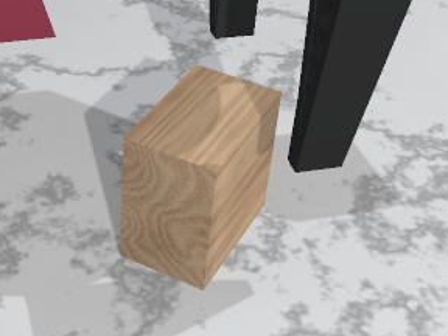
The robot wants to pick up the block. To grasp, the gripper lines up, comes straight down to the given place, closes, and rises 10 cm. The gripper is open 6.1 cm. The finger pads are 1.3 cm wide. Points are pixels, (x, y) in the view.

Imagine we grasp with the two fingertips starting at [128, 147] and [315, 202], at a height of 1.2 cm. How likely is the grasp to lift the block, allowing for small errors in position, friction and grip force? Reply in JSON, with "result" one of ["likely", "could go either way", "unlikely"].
{"result": "likely"}
